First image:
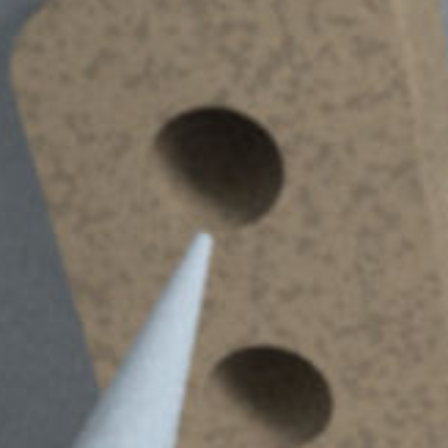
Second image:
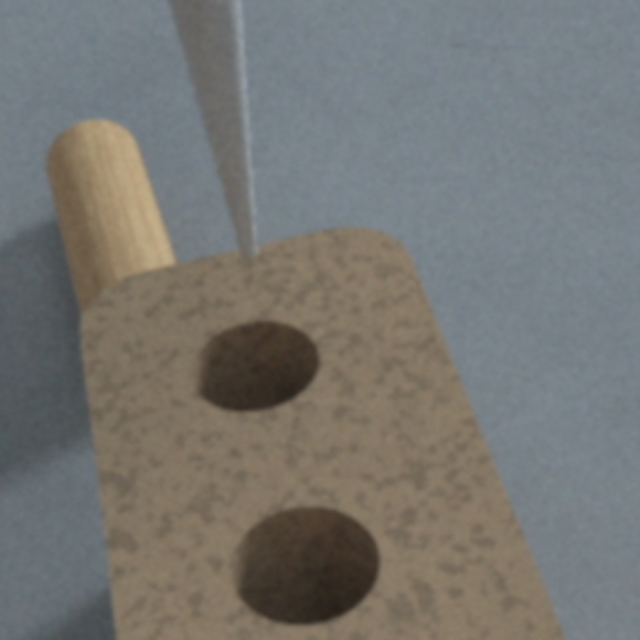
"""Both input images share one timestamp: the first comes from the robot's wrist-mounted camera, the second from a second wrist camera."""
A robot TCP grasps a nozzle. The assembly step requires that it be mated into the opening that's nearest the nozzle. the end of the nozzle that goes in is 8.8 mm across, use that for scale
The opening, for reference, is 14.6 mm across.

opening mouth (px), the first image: [215, 170]
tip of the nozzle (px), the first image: [202, 240]
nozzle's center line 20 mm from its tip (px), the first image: [161, 352]
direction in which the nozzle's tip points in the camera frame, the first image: [0.27, -0.49, 0.83]
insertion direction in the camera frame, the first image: [0.27, -0.49, 0.83]
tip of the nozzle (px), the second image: [248, 252]
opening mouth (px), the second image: [254, 365]
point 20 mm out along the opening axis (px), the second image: [228, 225]
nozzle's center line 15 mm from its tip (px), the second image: [227, 129]
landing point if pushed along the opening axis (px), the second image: [267, 362]
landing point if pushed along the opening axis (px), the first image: [229, 169]

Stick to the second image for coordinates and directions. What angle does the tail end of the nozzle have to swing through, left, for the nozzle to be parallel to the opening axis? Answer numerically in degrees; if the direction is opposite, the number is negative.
0
